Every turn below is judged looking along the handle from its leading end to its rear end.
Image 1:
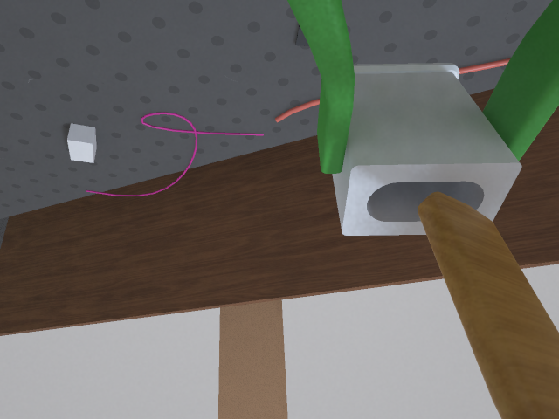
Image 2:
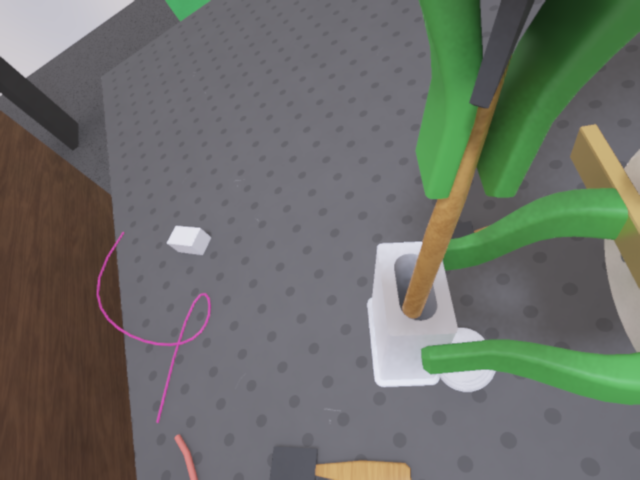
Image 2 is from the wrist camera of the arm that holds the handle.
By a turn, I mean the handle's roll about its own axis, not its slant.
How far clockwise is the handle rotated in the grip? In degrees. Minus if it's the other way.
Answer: -28
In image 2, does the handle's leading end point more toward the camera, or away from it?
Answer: Away
